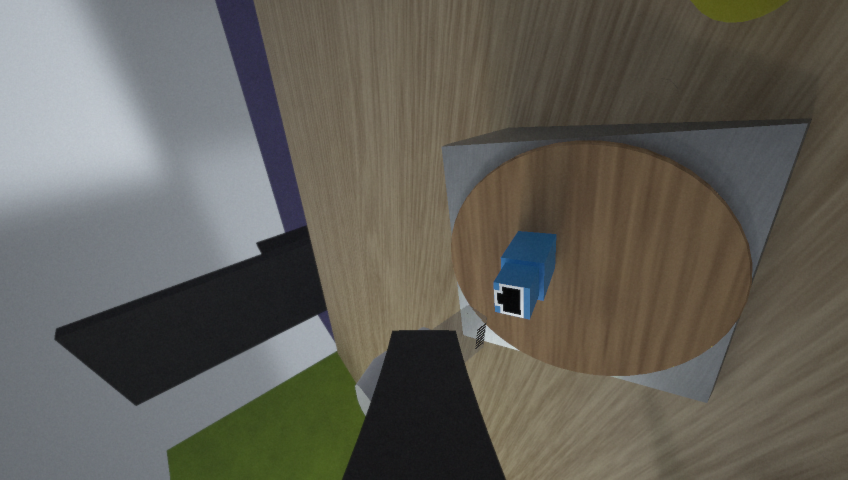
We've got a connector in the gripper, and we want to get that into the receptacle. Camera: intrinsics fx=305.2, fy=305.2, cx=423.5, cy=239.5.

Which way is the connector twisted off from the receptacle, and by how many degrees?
Clockwise, 9°
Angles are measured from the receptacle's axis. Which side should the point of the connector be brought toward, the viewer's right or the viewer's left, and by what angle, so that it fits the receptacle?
The viewer's left, 18°
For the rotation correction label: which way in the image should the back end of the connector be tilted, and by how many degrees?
Right, 18°
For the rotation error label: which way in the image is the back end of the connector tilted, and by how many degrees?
Left, 18°
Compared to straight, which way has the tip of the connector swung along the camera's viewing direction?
Toward the camera
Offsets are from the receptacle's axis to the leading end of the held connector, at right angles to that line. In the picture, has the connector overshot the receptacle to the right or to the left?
It has overshot to the left.
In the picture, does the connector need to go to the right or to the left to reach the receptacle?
It needs to go to the right.
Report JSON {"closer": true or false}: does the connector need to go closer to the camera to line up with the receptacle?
{"closer": false}
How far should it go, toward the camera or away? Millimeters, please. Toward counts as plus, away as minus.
-14 mm
